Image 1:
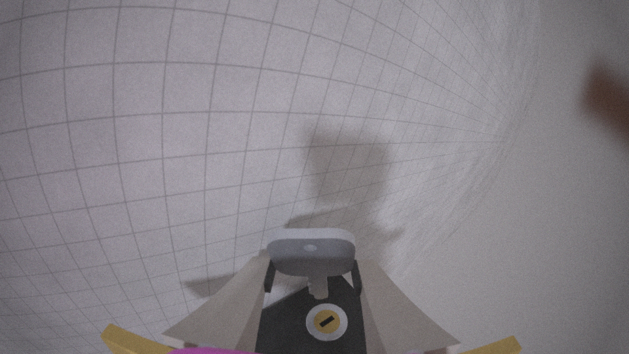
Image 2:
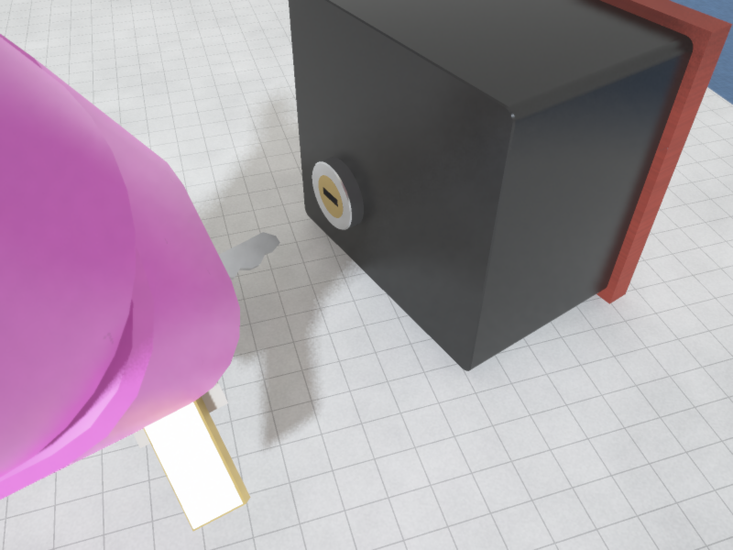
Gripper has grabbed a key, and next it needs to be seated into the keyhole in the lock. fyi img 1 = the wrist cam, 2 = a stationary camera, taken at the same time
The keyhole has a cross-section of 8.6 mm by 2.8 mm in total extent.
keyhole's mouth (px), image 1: [326, 321]
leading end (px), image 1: [319, 296]
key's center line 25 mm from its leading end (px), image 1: [316, 277]
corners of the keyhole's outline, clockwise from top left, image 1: [319, 323], [331, 315], [334, 319], [322, 327]
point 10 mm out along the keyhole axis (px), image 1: [328, 316]
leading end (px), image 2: [277, 240]
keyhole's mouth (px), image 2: [330, 196]
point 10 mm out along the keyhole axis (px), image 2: [303, 207]
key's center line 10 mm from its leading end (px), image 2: [250, 254]
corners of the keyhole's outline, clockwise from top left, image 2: [323, 186], [337, 200], [338, 207], [323, 193]
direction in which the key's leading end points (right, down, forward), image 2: [0.76, -0.46, 0.47]
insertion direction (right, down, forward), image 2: [0.82, -0.39, 0.42]
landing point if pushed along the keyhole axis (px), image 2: [330, 217]
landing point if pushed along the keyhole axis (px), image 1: [318, 309]
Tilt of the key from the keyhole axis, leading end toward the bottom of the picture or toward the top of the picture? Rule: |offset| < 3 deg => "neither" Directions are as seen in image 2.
up
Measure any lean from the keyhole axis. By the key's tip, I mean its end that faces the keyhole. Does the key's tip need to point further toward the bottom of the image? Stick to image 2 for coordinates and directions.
Yes
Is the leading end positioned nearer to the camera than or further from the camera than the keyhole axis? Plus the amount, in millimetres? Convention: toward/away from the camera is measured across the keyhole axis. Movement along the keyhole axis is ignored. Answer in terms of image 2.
6.2 mm further
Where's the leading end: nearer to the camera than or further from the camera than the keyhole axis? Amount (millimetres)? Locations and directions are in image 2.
6.2 mm further
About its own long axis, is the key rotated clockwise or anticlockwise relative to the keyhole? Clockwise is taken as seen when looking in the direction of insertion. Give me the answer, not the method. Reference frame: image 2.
clockwise
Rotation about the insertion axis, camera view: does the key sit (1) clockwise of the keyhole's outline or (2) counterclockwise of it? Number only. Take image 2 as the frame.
1
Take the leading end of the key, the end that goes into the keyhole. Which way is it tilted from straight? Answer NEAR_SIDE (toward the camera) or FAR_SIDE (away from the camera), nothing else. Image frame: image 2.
FAR_SIDE
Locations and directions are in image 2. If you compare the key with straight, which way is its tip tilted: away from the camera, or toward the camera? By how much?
Away from the camera, 4 degrees
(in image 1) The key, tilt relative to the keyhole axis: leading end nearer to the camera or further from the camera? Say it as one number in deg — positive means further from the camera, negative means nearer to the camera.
4
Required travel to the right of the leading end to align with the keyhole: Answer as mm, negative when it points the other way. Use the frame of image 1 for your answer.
5.8
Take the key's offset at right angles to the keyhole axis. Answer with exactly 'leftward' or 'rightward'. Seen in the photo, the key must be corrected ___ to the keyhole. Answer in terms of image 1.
rightward
